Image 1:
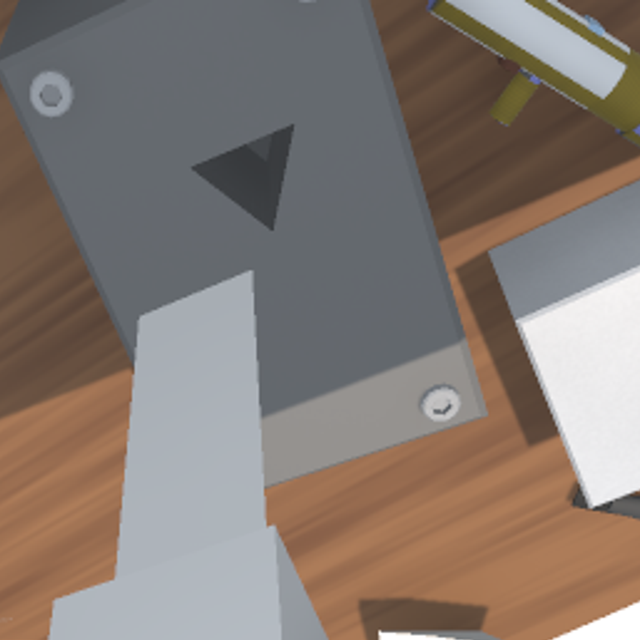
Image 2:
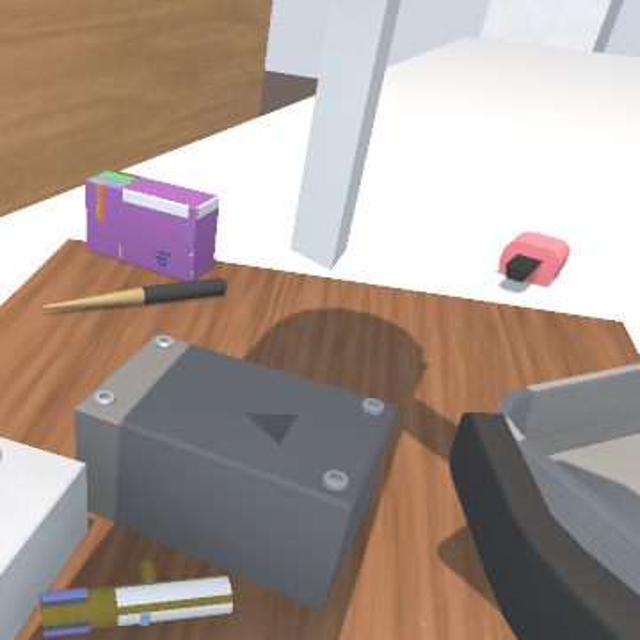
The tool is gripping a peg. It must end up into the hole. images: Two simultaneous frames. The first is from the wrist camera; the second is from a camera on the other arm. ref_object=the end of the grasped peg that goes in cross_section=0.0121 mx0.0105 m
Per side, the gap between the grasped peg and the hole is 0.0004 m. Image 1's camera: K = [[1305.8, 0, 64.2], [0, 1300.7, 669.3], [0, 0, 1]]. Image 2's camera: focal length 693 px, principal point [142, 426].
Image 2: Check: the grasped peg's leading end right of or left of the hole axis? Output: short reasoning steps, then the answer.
Tip at [322, 256], hole at [273, 423]
Gap along the axis ≈ 41.6 mm
Pushed straight in, it lands at [290, 416]
Its miss has a component of 15.0 px right
Scale that way ≈ 4.19 px/mm
Offset = 15.0 / 4.19 = 3.6 mm
So: right
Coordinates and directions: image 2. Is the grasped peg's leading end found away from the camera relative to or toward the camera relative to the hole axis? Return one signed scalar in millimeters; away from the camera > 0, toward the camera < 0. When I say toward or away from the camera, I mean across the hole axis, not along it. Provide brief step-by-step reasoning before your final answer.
Image 2: tip at [322, 256], hole at [273, 423]
Image 1: tip at [208, 323], hole at [252, 175]
Let g be the gap along the axis, d the offset away from image 2's camera, and s the offset to the right in image 2
s ≈ 3.6 mm
In image 2 it looks 36.1 mm out along the axis: 0.81 g + 0.59 d - 0.01 s = 36.1
In image 1 it looks -5.3 mm across the axis (right is positive): -0.87 d - 0.49 s = -5.3
Solving: g = 41.7 mm, d = 4.1 mm
So: 4.1
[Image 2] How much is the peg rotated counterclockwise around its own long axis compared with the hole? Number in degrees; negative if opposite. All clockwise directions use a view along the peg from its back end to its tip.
2
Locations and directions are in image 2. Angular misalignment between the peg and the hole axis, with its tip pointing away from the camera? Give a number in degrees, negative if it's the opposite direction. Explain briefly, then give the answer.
If it were straight, the peg would be seen about 68° from end-on
It's seen about 68° from end-on
Its back end leans 68 - 68 = 0°
So: 0
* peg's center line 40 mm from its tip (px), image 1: [207, 555]
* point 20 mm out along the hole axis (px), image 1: [256, 240]
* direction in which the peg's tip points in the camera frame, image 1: [0.08, -0.66, 0.75]
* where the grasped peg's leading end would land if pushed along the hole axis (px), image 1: [208, 171]
